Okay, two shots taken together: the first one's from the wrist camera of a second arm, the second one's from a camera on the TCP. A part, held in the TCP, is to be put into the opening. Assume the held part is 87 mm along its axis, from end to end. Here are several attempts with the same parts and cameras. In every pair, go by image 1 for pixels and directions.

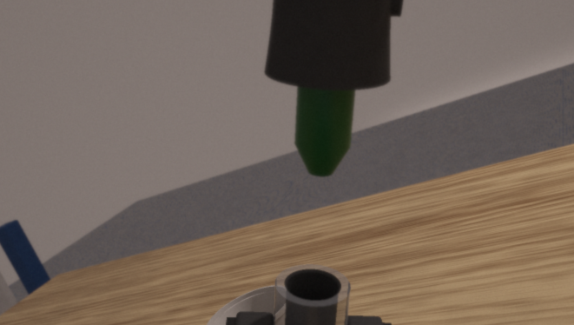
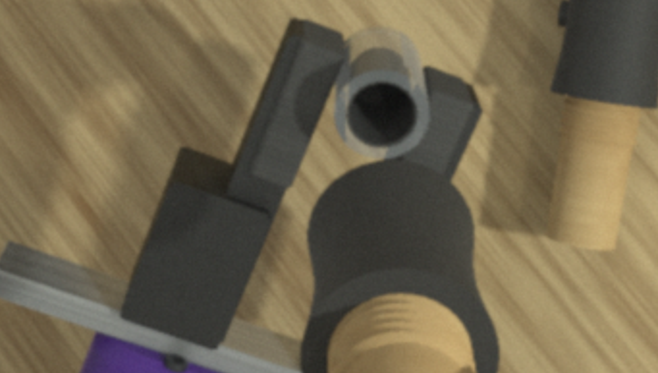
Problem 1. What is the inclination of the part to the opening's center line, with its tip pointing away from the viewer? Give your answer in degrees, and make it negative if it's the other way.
0

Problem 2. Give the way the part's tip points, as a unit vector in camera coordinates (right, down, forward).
[-0.04, 0.92, 0.39]

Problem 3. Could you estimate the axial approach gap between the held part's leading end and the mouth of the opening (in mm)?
28 mm

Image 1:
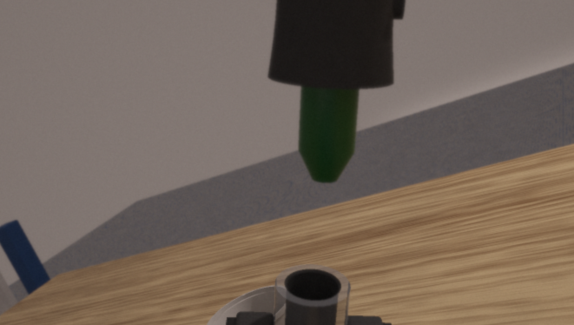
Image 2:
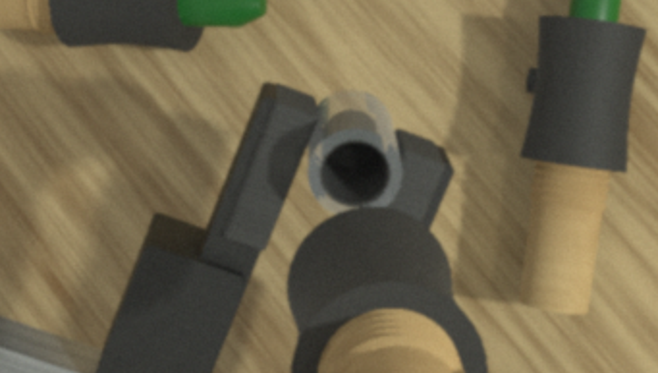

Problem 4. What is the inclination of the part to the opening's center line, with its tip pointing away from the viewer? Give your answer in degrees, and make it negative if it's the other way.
-5

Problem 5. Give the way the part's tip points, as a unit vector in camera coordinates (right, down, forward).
[-0.04, 0.95, 0.31]

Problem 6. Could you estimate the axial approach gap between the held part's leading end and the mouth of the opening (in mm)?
27 mm

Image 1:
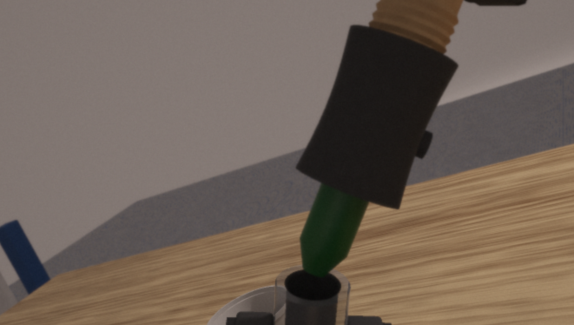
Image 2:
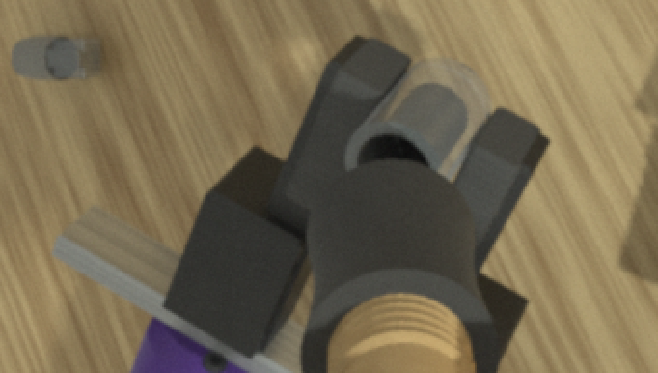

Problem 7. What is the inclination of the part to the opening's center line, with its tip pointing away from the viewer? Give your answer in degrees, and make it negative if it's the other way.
-17

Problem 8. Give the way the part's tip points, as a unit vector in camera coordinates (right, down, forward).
[-0.36, 0.93, 0.13]

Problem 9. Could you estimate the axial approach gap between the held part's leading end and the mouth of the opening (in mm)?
3 mm

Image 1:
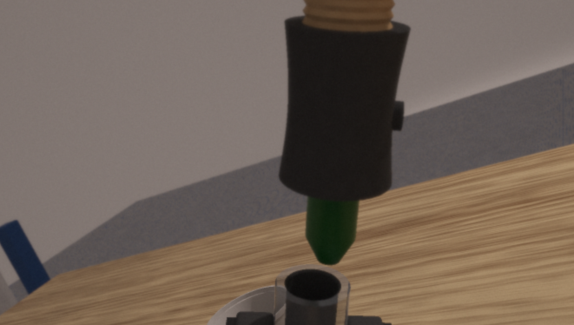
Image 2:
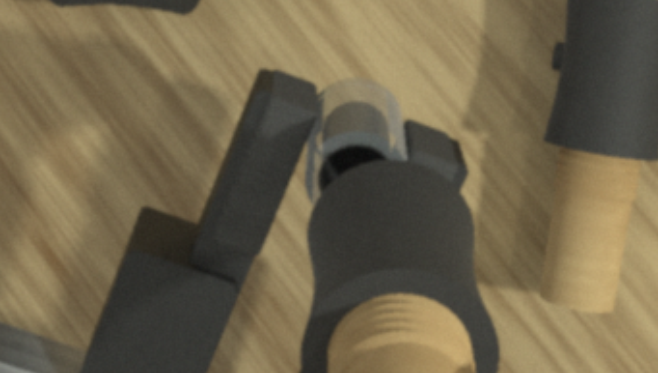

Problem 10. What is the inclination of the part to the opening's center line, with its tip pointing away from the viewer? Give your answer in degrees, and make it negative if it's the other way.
0

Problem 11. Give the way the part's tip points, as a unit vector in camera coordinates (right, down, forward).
[-0.04, 0.92, 0.39]

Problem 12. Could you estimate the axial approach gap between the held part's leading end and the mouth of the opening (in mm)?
4 mm
